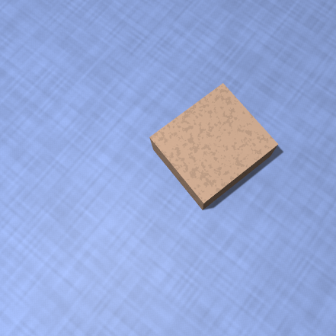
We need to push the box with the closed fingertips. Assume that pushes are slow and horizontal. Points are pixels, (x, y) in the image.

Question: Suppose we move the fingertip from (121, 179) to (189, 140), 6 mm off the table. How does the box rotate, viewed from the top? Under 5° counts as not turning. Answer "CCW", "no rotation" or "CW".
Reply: CW
